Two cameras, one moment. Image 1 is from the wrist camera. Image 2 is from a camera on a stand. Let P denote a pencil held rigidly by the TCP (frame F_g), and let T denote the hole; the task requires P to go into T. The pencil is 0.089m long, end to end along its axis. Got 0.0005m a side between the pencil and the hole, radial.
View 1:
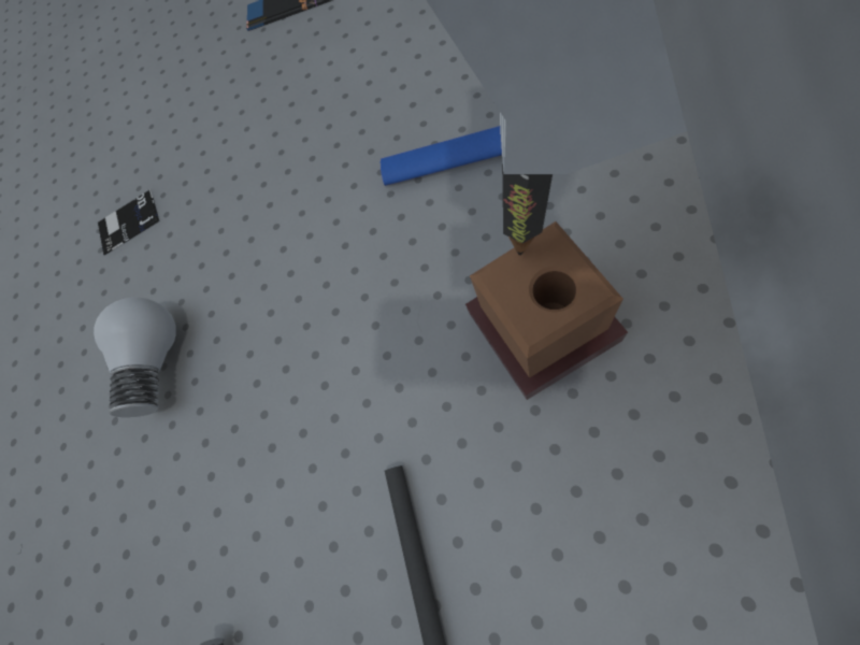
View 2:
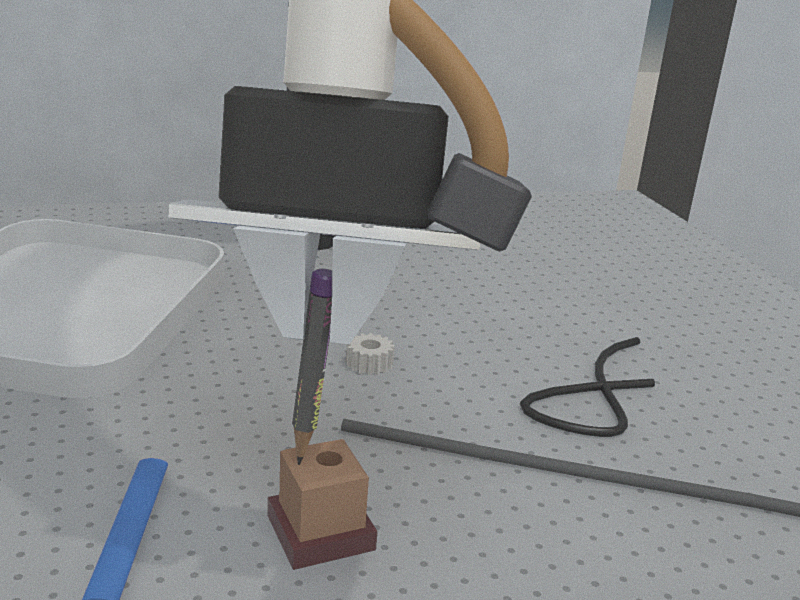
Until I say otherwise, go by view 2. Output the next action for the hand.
Tilt the pencil's back end 5° left and 3° toward the camera, pivoting on its lower end. Move the pencil 13.0 mm right and 6.5 mm away from the camera. Then slide it straight in.
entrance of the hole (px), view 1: (554, 288)
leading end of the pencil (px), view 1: (520, 253)
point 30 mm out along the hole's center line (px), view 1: (558, 234)
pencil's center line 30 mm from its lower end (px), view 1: (524, 200)
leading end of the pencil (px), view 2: (299, 464)
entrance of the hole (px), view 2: (329, 456)
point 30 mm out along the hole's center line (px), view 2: (332, 398)
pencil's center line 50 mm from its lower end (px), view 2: (313, 361)
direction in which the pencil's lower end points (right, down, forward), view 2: [-0.16, 0.92, 0.36]
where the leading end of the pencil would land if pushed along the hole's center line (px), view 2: (299, 464)
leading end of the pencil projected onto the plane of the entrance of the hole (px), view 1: (520, 254)
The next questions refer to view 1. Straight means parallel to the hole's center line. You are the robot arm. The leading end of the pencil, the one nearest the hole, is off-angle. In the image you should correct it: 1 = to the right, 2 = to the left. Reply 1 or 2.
1
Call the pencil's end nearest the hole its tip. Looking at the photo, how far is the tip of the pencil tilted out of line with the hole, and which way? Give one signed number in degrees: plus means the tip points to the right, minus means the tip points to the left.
-4°
